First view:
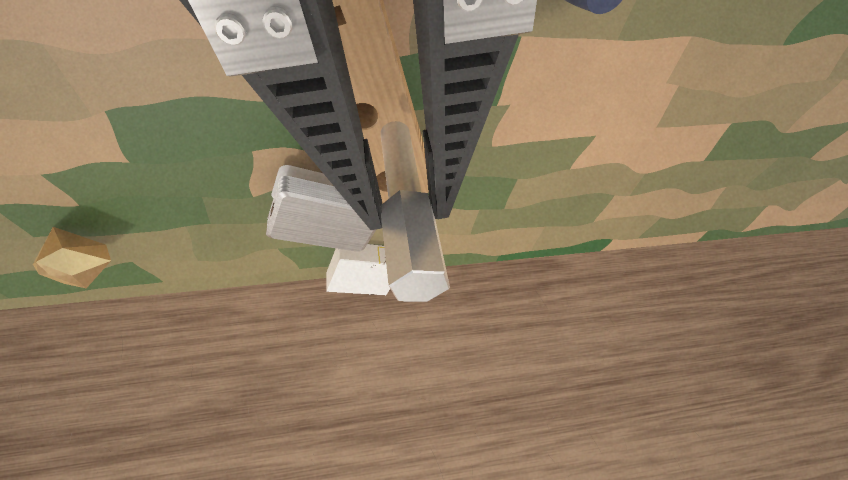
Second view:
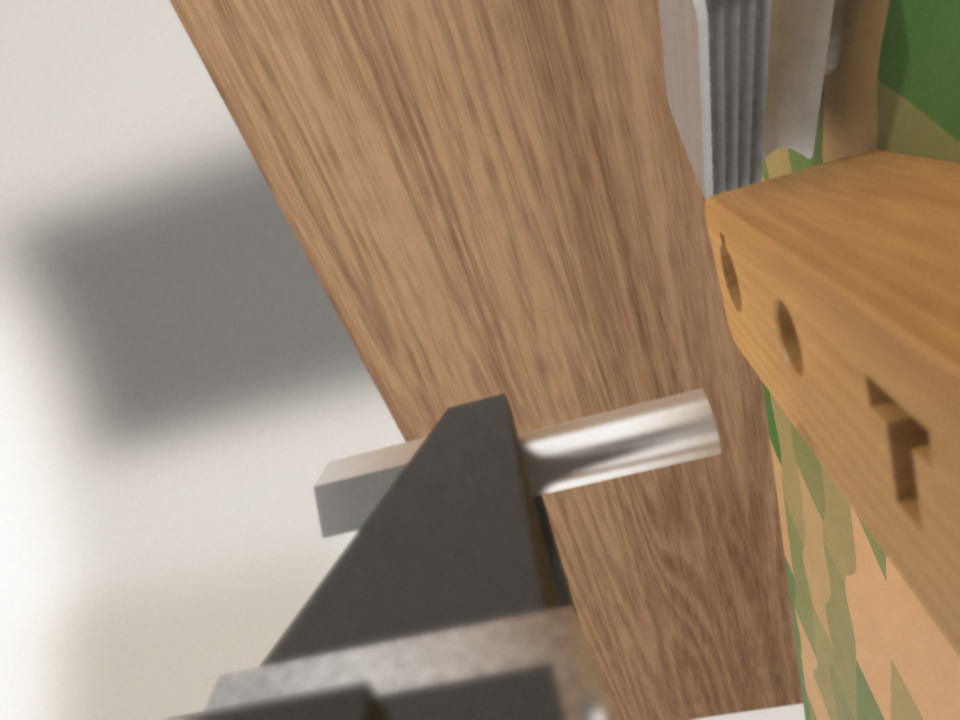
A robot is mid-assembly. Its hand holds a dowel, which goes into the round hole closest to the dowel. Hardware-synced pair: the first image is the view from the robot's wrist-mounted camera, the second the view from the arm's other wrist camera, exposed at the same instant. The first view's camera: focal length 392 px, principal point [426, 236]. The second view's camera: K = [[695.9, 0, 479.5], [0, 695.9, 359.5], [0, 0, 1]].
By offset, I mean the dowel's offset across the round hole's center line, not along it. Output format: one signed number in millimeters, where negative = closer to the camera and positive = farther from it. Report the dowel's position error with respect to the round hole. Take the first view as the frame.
-1.1
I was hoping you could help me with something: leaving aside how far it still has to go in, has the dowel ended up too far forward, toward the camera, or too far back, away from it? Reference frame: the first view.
forward
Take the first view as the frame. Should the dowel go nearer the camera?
No
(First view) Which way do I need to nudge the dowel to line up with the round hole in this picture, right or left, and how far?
Left, 12.0 mm
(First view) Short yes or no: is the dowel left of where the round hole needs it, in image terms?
No
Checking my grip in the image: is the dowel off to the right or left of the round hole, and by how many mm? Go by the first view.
Right, 12.0 mm
